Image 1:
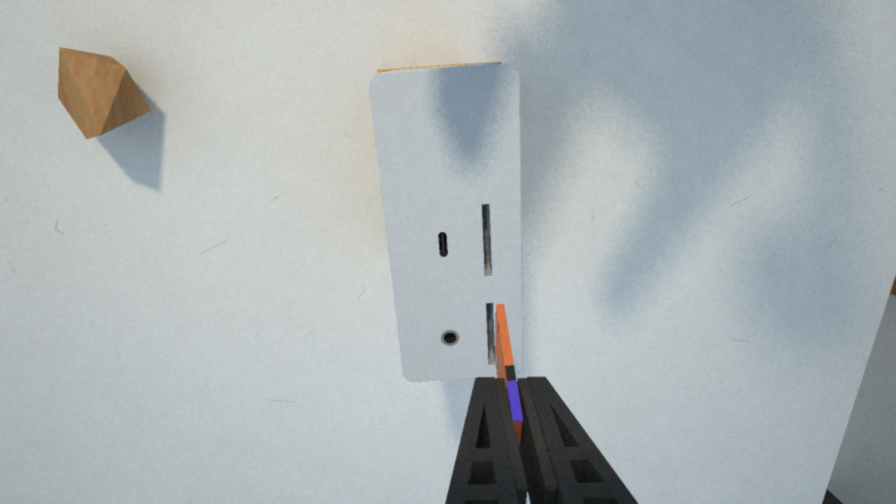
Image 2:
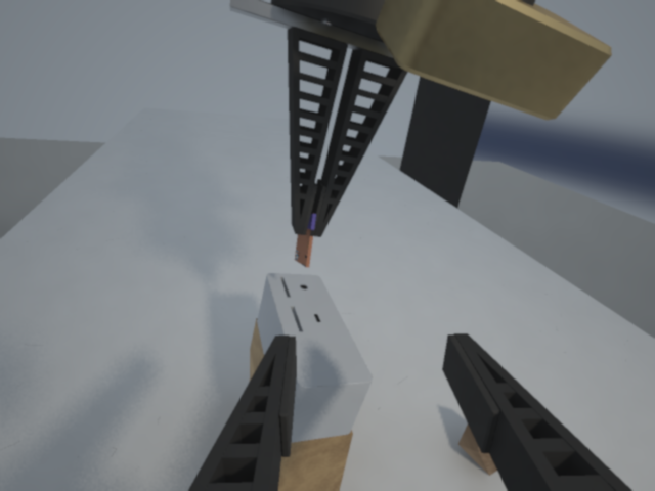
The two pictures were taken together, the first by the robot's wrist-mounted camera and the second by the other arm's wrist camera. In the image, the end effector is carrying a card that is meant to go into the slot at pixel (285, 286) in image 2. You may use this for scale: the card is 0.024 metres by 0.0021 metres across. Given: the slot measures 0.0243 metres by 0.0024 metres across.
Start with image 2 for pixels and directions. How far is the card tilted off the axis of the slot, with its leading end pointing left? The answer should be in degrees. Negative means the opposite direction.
-7
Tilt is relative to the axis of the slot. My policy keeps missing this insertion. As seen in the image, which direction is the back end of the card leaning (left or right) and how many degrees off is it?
Left, 7 degrees
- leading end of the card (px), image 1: [499, 333]
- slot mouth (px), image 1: [490, 335]
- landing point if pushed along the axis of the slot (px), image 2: [291, 303]
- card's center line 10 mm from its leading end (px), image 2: [303, 247]
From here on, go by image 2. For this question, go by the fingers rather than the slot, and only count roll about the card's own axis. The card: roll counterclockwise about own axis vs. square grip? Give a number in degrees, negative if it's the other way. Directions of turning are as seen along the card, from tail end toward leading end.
4
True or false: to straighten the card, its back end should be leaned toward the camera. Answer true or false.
true
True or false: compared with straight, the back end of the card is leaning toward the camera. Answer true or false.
false
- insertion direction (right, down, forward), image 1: [-0.02, -0.36, 0.93]
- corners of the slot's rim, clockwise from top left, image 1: [485, 303], [493, 303], [495, 364], [488, 365]
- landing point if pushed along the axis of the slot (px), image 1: [488, 285]
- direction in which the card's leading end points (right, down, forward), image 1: [-0.03, -0.66, 0.75]
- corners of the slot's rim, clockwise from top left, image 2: [280, 276], [283, 277], [290, 296], [287, 296]
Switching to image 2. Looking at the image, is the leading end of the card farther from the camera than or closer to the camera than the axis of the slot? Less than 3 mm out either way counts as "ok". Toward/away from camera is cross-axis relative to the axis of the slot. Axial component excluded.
closer
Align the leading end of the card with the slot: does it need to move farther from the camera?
yes
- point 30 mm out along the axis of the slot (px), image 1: [501, 390]
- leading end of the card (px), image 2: [301, 263]
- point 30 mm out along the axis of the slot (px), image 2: [294, 249]
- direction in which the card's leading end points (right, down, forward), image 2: [-0.13, 0.99, 0.10]
